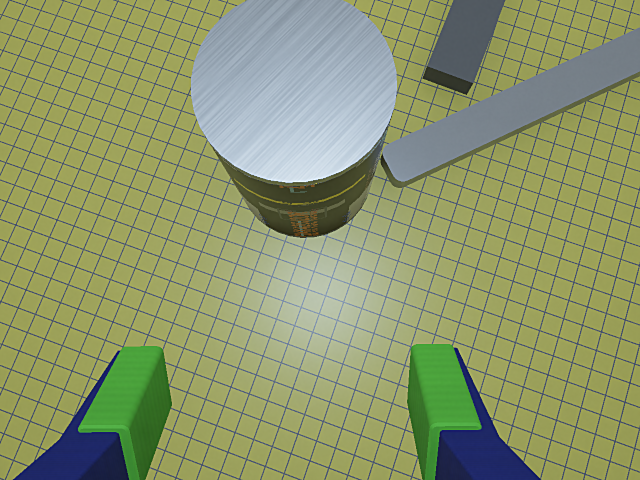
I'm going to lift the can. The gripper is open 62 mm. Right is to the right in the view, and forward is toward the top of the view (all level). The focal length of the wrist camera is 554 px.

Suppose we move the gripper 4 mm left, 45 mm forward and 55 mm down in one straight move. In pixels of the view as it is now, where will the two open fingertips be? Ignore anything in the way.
(206, 241) and (373, 240)

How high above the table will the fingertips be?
94 mm

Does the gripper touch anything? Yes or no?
No

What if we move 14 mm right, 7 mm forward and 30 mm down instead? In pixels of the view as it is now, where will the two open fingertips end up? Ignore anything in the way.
(240, 345) and (438, 344)

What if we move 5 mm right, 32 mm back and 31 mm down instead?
(208, 479) and (413, 478)
